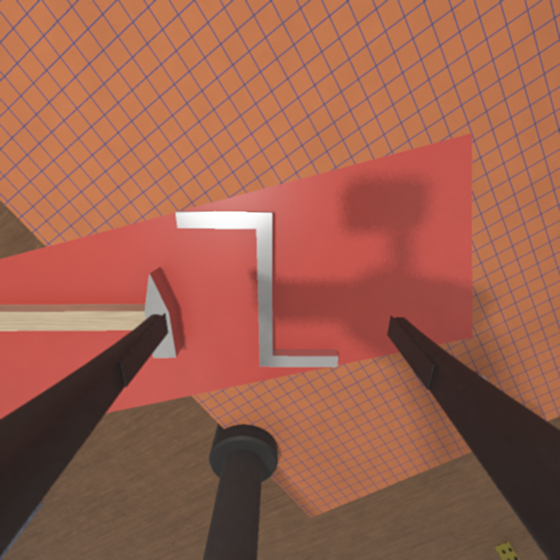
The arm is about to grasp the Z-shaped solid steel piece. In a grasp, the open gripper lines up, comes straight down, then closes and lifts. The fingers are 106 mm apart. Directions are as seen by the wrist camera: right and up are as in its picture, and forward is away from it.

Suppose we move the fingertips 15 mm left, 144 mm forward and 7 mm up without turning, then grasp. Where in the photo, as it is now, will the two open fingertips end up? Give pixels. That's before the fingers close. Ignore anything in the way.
(213, 293) and (315, 294)

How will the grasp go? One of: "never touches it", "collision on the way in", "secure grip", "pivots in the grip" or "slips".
secure grip

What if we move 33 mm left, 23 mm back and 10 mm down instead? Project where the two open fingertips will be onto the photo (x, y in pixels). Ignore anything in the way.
(56, 358) and (329, 360)

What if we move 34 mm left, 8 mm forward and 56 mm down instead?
(107, 430) and (314, 431)

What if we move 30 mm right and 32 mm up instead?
(229, 255) and (450, 258)

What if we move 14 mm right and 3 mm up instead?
(196, 315) and (417, 318)

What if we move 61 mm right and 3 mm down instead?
(294, 329) and (514, 331)

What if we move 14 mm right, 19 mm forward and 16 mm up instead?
(208, 287) and (400, 289)

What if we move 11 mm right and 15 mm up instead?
(190, 290) and (411, 293)

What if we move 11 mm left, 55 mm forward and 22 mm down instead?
(186, 341) and (339, 343)
